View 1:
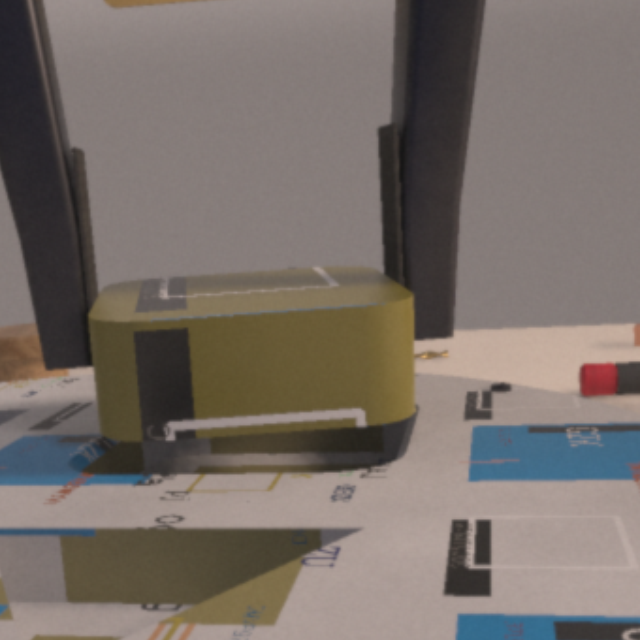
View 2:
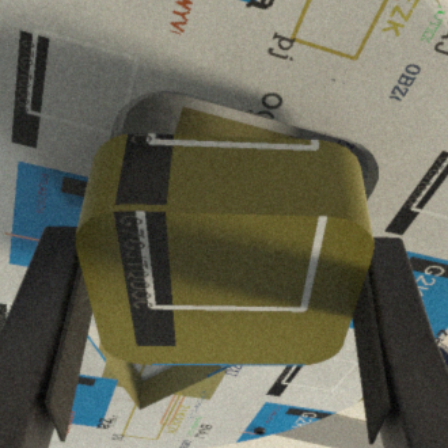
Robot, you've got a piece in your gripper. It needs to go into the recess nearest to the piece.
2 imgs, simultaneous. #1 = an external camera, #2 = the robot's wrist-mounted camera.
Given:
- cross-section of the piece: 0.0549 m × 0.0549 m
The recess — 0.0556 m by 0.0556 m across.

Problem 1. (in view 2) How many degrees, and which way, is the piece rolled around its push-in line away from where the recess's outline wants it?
16° counterclockwise.
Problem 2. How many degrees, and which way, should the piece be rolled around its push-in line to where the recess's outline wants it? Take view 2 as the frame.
16° clockwise.
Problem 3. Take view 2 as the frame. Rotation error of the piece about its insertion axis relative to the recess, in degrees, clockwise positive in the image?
-16
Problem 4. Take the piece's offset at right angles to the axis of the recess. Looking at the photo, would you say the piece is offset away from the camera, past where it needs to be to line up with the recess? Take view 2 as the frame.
No
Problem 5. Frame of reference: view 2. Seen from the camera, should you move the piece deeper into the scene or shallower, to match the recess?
Deeper
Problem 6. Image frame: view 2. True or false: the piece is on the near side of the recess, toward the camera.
True
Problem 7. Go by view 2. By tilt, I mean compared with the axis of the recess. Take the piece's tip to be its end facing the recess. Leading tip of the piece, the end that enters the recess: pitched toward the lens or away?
Toward the lens
